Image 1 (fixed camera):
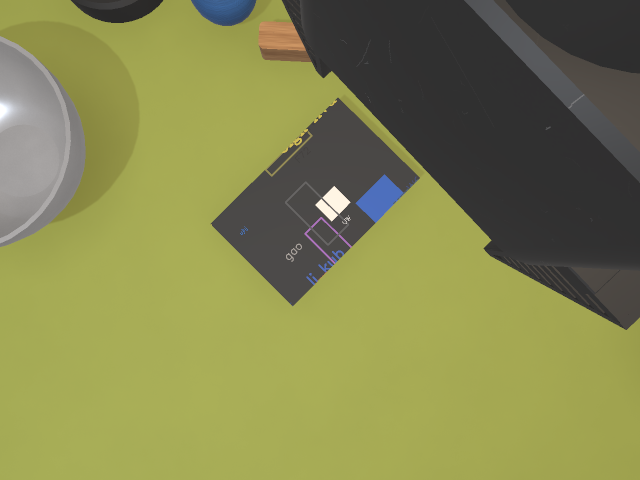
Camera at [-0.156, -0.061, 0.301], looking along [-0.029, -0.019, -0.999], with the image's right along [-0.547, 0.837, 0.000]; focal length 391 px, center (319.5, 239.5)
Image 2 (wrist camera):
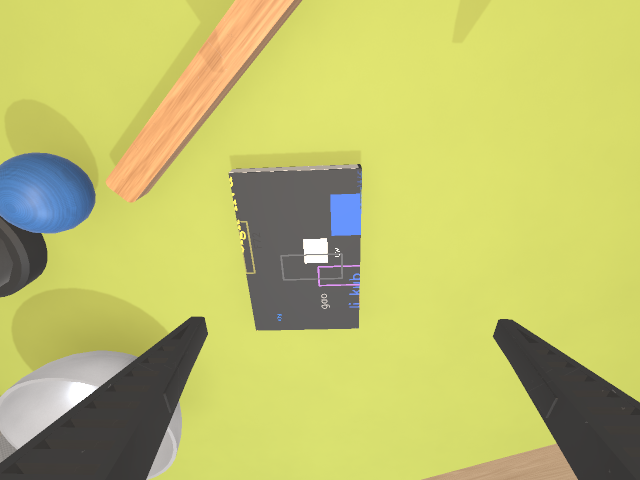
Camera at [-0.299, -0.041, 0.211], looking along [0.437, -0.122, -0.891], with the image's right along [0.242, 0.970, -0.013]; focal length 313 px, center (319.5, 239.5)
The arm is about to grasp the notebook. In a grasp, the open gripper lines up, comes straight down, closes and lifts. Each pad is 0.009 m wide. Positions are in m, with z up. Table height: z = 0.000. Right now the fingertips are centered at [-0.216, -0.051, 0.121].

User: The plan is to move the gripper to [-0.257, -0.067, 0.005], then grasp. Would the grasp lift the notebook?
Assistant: No.

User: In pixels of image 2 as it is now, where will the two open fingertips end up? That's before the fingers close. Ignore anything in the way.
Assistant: [218, 160] and [383, 161]

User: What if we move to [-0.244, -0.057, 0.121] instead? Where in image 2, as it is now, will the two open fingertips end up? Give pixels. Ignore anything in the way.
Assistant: [158, 268] and [477, 271]

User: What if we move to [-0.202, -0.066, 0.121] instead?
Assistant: [184, 358] and [454, 361]
